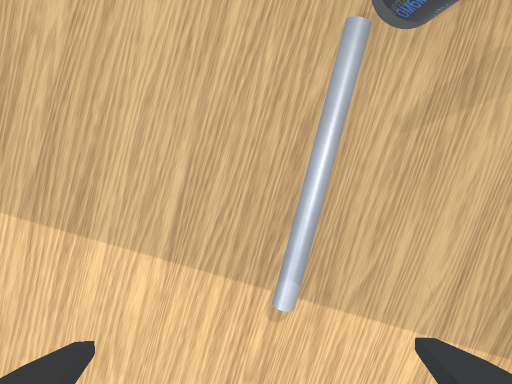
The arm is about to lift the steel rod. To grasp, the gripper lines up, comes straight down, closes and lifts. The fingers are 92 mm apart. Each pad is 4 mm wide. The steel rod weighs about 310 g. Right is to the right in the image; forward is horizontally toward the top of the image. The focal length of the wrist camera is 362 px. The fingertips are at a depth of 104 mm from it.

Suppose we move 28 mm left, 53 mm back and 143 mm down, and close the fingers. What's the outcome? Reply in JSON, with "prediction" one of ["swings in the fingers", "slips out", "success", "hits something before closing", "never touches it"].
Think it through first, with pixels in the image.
Open fingertips: (148, 302) and (280, 301)
Their height above the table: 9 mm
Way in: a finger hits the steel rod at (284, 308).
Answer: {"prediction": "hits something before closing"}
